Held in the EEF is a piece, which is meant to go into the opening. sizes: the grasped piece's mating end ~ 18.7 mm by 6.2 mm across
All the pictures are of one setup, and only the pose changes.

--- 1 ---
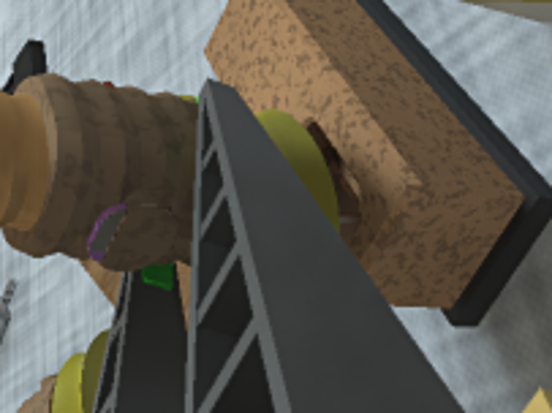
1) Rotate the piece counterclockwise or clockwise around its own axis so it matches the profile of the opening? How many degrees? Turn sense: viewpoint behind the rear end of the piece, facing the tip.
0 deg

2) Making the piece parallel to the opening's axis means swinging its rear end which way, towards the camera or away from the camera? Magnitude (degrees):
0 deg

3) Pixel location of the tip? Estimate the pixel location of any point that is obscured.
[333, 194]

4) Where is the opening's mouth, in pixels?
[323, 171]

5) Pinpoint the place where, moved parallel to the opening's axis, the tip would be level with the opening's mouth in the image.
[338, 195]

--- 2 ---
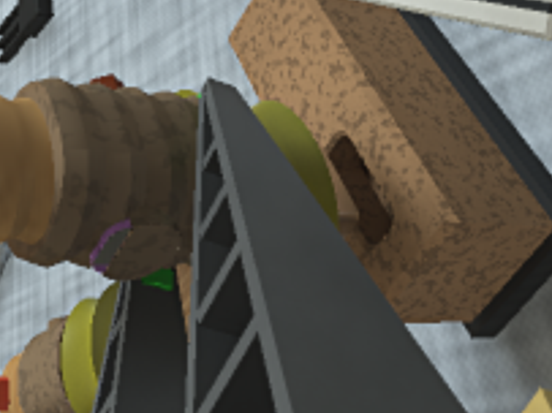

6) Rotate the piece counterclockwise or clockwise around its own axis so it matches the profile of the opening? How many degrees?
0 deg

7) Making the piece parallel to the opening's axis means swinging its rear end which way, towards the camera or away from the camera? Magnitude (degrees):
0 deg

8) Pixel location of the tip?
[331, 187]

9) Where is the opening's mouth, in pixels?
[354, 188]

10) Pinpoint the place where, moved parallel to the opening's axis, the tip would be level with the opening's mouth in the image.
[356, 189]

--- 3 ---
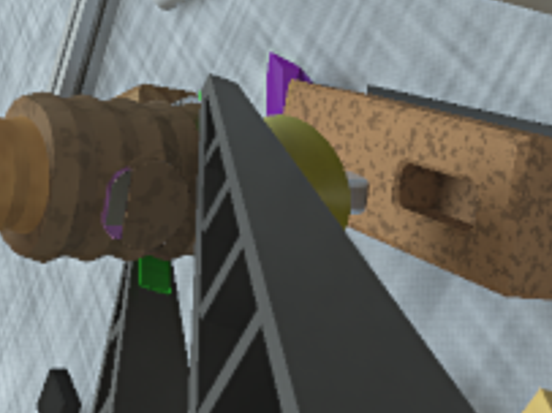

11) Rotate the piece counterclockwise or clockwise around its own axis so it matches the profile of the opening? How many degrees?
4 deg counterclockwise

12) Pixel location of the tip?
[337, 182]

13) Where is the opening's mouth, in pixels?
[432, 195]

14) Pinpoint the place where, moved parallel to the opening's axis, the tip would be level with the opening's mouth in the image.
[424, 193]

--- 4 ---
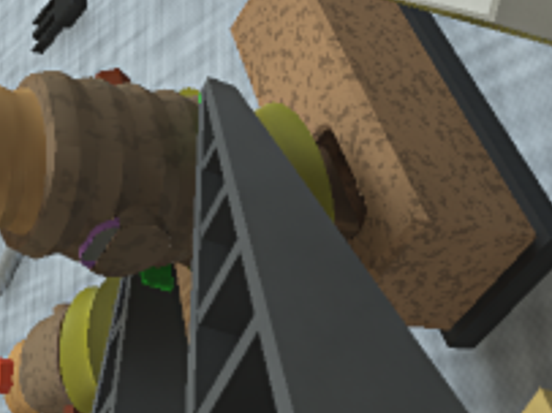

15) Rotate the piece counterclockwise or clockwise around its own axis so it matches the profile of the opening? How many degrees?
2 deg counterclockwise

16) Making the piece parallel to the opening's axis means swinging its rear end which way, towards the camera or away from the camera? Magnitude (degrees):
1 deg away

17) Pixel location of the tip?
[333, 195]

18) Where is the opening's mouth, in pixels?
[332, 182]

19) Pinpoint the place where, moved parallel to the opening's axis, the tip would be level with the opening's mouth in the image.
[336, 195]

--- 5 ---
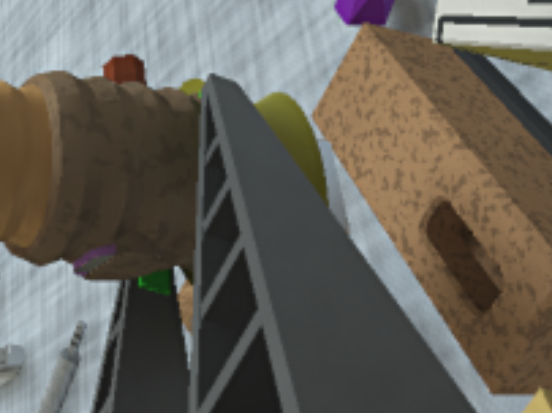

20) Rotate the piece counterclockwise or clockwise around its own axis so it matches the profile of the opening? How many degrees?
27 deg counterclockwise

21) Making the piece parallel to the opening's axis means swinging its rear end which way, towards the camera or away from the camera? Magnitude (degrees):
3 deg away

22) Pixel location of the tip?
[330, 192]

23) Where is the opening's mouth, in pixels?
[459, 254]

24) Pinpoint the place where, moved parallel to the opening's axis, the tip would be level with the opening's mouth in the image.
[426, 204]

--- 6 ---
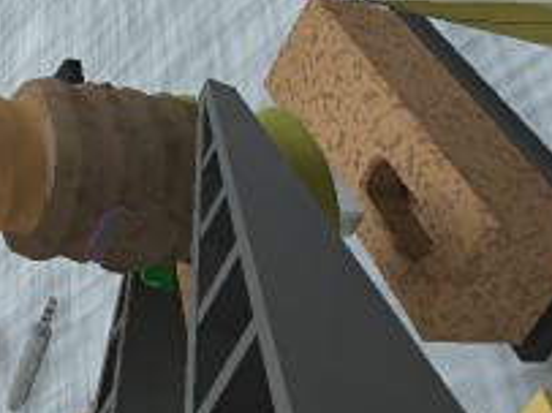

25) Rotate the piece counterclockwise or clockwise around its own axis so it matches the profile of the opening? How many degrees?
0 deg

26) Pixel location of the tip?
[334, 191]

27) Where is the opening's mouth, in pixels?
[395, 208]

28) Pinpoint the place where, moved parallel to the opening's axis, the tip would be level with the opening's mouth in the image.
[401, 199]

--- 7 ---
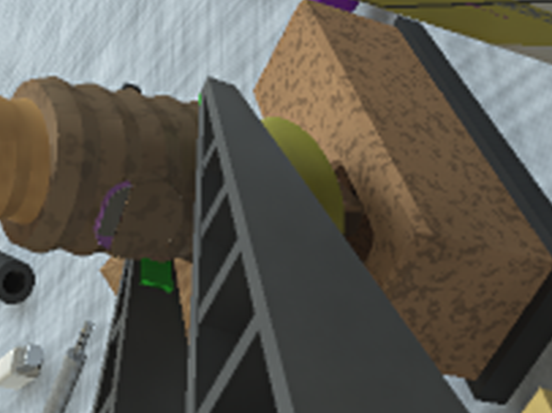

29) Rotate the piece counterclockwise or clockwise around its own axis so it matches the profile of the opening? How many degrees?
12 deg clockwise

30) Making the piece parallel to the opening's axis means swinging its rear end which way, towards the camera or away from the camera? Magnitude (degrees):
9 deg away

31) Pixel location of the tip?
[333, 195]

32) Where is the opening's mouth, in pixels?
[343, 215]

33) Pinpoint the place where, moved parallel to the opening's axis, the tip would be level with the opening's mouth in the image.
[342, 197]

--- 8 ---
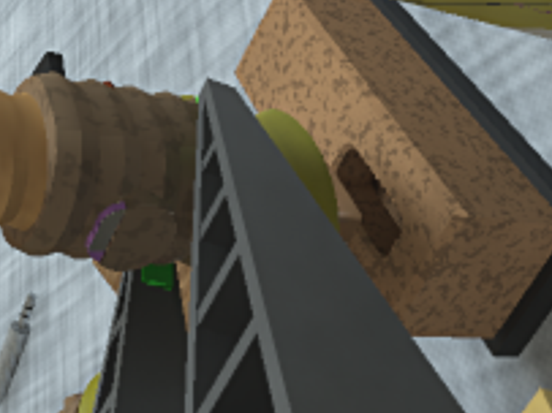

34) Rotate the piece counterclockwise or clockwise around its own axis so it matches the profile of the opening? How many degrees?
0 deg

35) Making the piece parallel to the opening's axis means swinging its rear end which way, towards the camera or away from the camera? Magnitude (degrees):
0 deg

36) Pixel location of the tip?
[333, 195]

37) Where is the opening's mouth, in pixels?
[363, 198]

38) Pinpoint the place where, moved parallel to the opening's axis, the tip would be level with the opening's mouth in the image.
[363, 198]
